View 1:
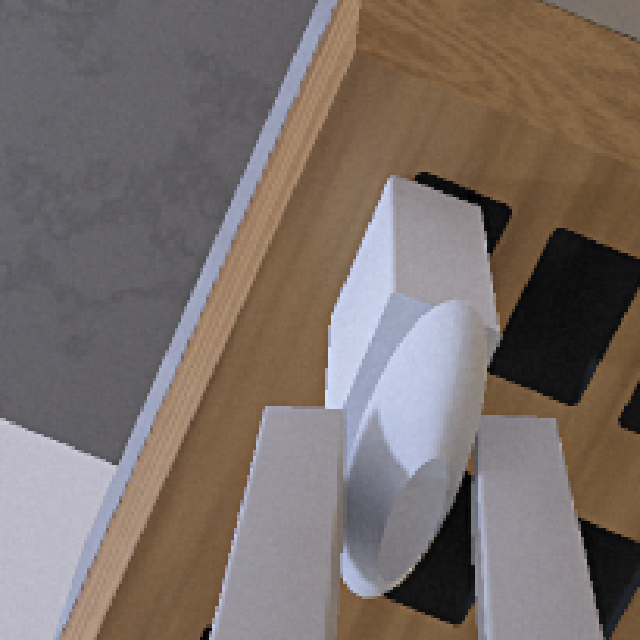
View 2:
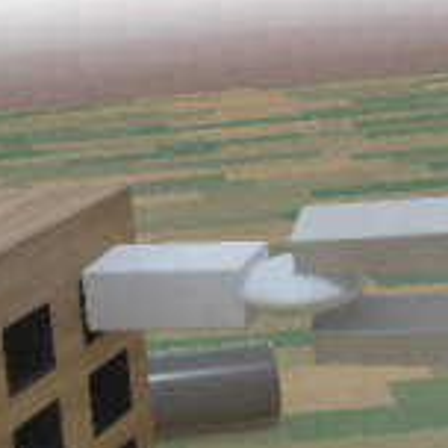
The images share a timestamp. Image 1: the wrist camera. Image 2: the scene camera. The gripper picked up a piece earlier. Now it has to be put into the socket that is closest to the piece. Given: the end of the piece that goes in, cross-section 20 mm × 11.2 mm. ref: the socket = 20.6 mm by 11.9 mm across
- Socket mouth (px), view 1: (431, 262)
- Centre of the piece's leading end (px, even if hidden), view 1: (405, 262)
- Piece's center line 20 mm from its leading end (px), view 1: (407, 352)
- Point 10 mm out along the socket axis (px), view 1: (432, 308)
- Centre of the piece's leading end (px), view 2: (101, 287)
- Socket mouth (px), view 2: (101, 302)
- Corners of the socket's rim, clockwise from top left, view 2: (77, 282), (118, 258), (124, 320), (84, 348)
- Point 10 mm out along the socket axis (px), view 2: (153, 301)
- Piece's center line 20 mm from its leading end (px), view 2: (209, 285)
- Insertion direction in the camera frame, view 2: [-0.92, 0.04, 0.38]
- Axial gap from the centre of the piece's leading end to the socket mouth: 0.6 mm
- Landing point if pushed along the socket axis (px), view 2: (98, 287)
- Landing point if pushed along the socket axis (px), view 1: (405, 259)

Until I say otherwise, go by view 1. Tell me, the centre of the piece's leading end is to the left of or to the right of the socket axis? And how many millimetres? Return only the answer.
3.0 mm left

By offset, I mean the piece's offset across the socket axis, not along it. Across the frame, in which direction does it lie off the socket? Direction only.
left

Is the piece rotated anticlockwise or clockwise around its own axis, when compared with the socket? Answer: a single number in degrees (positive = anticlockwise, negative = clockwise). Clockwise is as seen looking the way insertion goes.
1.6

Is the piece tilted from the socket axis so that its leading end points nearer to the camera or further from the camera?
Further

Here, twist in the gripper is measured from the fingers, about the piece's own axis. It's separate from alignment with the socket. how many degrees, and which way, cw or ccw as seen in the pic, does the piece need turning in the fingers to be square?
20.7° ccw

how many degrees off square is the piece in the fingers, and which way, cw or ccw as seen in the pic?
20.7° cw

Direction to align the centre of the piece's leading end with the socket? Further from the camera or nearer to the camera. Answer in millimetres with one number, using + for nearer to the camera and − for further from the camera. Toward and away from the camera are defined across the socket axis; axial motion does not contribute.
-0.3

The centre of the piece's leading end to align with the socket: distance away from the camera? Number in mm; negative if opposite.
0.3

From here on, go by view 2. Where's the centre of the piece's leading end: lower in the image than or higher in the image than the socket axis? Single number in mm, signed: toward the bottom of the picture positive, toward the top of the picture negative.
-2.6
